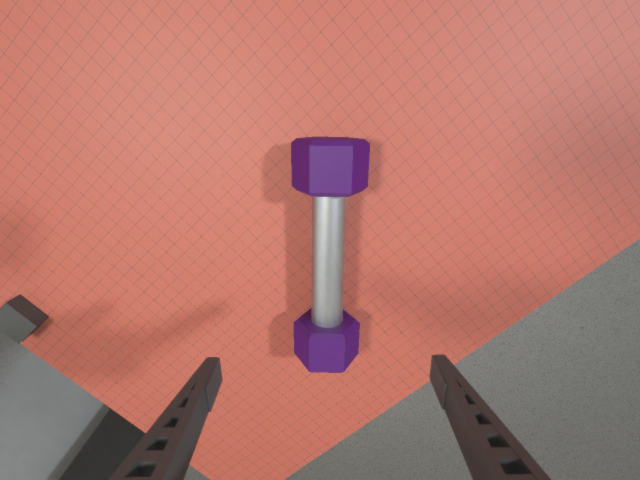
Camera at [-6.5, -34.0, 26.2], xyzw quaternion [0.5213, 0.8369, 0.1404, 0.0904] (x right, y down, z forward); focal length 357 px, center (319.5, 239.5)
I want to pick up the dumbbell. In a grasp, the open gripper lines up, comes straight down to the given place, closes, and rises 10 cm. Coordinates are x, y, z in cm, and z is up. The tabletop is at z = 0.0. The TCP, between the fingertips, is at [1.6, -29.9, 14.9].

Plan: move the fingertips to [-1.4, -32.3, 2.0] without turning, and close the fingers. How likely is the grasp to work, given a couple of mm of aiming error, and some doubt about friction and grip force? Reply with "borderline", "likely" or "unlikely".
borderline
